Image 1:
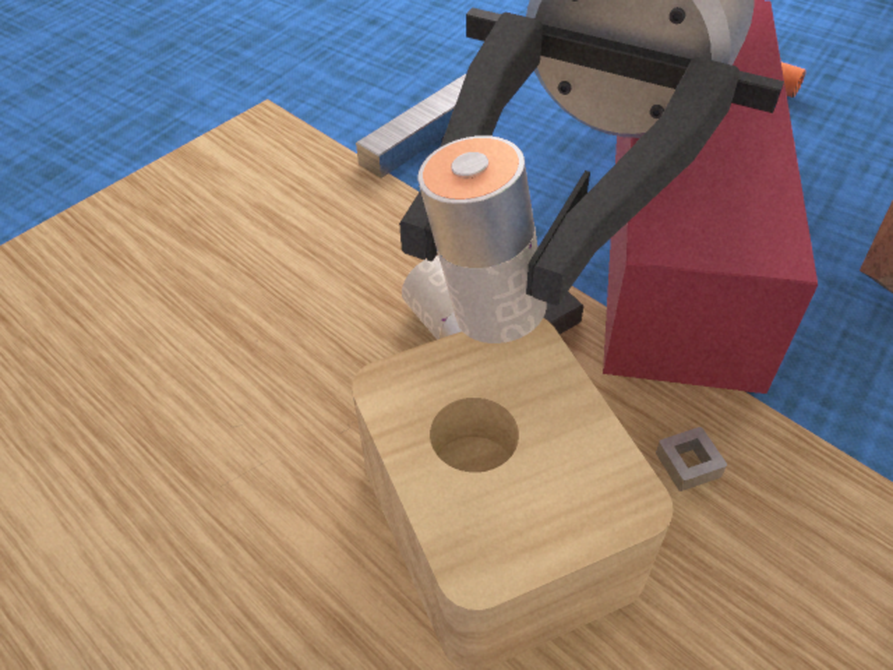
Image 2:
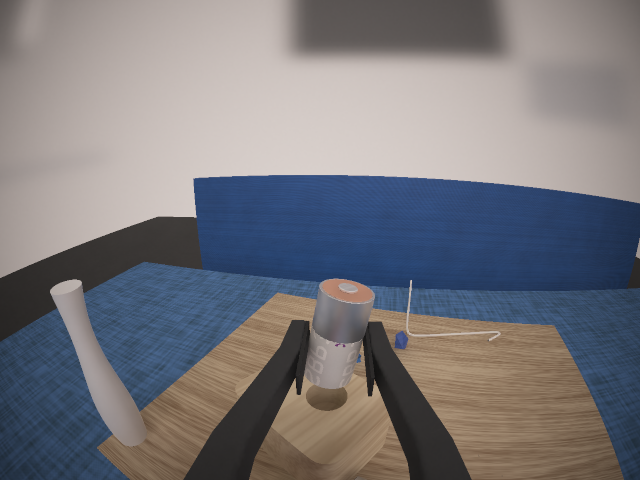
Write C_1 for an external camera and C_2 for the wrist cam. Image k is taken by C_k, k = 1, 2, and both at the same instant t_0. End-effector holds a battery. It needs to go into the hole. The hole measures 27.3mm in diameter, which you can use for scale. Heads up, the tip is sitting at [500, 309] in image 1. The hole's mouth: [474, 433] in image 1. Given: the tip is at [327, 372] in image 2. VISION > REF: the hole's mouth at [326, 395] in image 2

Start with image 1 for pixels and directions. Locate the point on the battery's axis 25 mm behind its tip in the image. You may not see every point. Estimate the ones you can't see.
[486, 244]
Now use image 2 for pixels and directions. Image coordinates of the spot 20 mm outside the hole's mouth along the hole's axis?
[327, 374]
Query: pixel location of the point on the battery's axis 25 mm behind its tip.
[336, 335]
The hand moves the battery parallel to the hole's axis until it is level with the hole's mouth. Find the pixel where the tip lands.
[326, 416]
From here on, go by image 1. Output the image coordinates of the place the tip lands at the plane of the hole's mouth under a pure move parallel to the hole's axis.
[496, 389]
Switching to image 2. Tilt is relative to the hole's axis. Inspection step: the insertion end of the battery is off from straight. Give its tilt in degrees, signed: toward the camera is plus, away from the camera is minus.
2°
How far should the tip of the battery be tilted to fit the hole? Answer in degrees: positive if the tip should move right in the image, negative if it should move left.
+10°
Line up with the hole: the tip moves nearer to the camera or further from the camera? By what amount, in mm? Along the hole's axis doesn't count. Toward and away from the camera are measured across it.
further, 18 mm
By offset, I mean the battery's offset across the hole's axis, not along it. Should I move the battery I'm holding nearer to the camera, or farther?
I should move it farther.
